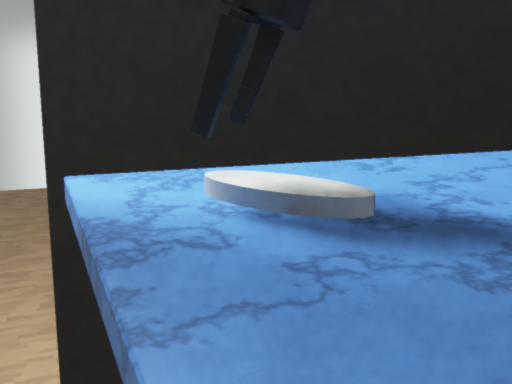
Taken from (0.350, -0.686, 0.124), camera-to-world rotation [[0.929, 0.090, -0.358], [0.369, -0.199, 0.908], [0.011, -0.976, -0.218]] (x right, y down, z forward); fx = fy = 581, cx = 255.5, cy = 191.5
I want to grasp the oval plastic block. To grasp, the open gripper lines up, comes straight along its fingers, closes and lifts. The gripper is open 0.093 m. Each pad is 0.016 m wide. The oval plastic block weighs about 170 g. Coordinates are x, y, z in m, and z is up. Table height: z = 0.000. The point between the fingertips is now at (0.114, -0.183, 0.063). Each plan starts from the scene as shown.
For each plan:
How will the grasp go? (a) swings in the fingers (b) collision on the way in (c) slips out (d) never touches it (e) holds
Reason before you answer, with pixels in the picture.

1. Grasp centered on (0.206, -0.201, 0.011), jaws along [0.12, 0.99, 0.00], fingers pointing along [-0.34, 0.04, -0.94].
Open fingertips: (282, 204) and (324, 184)
Their height above the table: 0.011 m
Way in: clear.
The fingers overlap it by 0.011 m from their tips.
Width at the pads: 0.075 m
Once gripped, the pads press on it about 5° from head-on.
Weight: about 170 g
Center of mass: (283, 191)
The pads can hold that.
Answer: e

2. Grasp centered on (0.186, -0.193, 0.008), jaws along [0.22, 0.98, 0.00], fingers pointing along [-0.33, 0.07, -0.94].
Open fingertips: (258, 201) and (311, 183)
Their height above the table: 0.008 m
Way in: clear.
The fingers overlap it by 0.013 m from their tips.
Width at the pads: 0.076 m
Once gripped, the pads press on it head-on.
Weight: about 170 g
Center of mass: (283, 191)
The pads can hold that.
Answer: e

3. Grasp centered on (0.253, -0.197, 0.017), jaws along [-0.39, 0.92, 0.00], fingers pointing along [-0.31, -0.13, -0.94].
Open fingertips: (349, 179) and (371, 203)
Their height above the table: 0.017 m
Way in: clear.
The fingers overlap it by 0.004 m from their tips.
They meet a corner or a slope.
That's too steep for friction to hold.
Answer: c

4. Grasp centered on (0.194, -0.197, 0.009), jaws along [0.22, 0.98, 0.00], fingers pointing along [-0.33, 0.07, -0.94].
Open fingertips: (265, 203) and (318, 185)
Their height above the table: 0.009 m
Way in: clear.
The fingers overlap it by 0.013 m from their tips.
Width at the pads: 0.075 m
Once gripped, the pads press on it head-on.
Weight: about 170 g
Center of mass: (283, 191)
The pads can hold that.
Answer: e

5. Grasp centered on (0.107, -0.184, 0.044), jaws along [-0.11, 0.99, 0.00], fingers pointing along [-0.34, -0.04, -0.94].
Open fingertips: (196, 153) and (228, 140)
Their height above the table: 0.044 m
Way in: clear.
Between the pads: nothing. They close 0.025 m short of it.
Answer: d

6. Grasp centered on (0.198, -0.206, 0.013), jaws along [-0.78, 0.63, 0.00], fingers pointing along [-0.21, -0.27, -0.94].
Open fingertips: (268, 182) and (326, 202)
Their height above the table: 0.013 m
Way in: a finger hits the oval plastic block at (342, 197).
Answer: b

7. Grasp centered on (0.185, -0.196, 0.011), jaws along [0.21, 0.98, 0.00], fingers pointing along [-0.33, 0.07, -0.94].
Open fingertips: (256, 199) and (309, 182)
Their height above the table: 0.011 m
Way in: clear.
The fingers overlap it by 0.010 m from their tips.
Width at the pads: 0.076 m
Once gripped, the pads press on it head-on.
Weight: about 170 g
Center of mass: (283, 191)
The pads can hold that.
Answer: e

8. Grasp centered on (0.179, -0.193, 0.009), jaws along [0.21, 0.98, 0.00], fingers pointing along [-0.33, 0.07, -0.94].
Open fingertips: (251, 200) and (304, 182)
Their height above the table: 0.009 m
Way in: clear.
The fingers overlap it by 0.012 m from their tips.
Width at the pads: 0.076 m
Once gripped, the pads press on it head-on.
Weight: about 170 g
Center of mass: (283, 191)
The pads can hold that.
Answer: e
